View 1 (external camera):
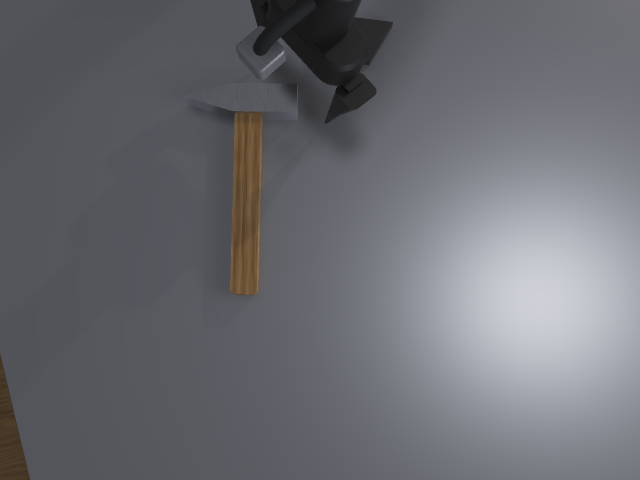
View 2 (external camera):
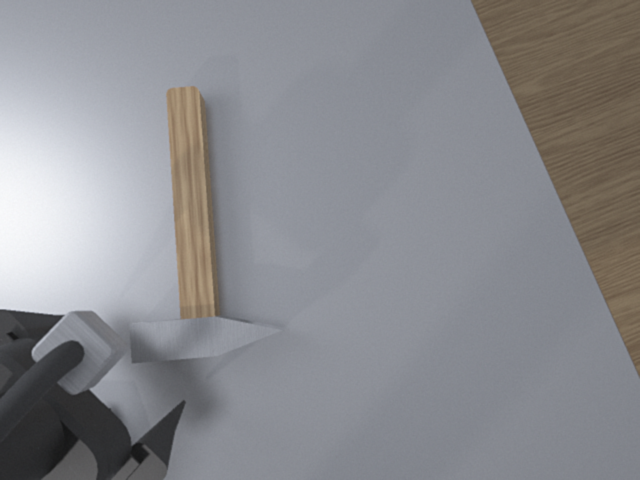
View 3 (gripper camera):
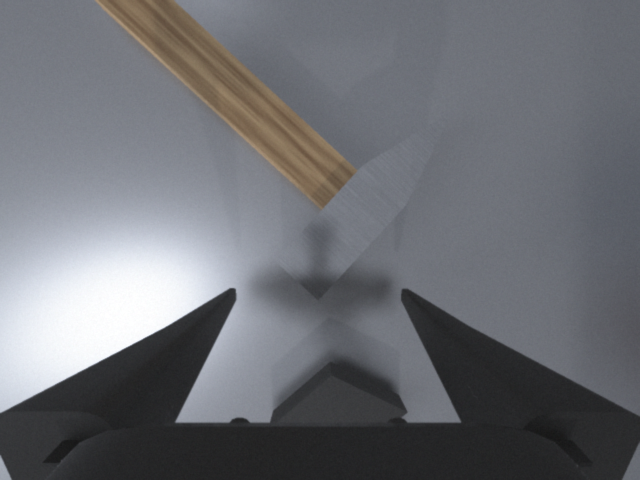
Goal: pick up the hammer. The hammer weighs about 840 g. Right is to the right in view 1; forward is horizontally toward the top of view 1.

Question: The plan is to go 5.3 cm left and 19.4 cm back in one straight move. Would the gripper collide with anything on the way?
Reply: Yes
